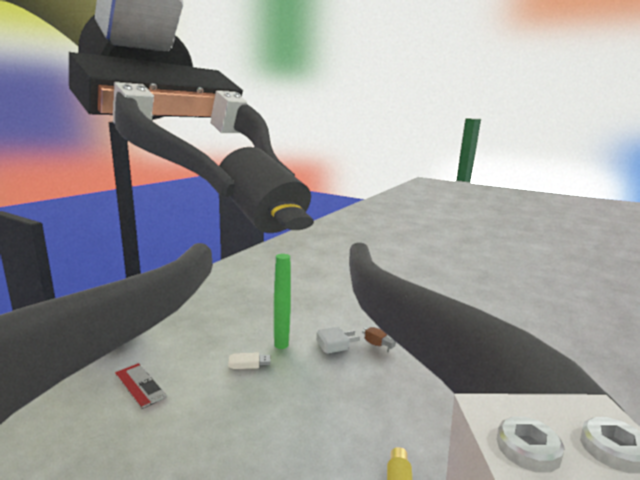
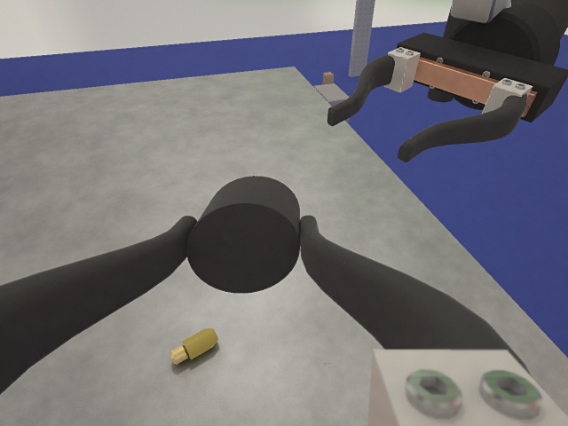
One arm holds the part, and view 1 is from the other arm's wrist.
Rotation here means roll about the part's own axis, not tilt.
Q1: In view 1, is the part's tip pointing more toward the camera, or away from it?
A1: Toward
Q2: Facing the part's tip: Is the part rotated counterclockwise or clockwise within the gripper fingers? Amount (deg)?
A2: 11° clockwise
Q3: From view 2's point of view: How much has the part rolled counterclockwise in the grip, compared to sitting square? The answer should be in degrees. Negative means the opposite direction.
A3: 11
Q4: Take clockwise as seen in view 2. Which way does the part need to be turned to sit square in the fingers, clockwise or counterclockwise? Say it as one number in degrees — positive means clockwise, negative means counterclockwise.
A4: 11
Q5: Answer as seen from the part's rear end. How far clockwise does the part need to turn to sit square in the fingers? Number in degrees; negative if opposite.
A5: 11
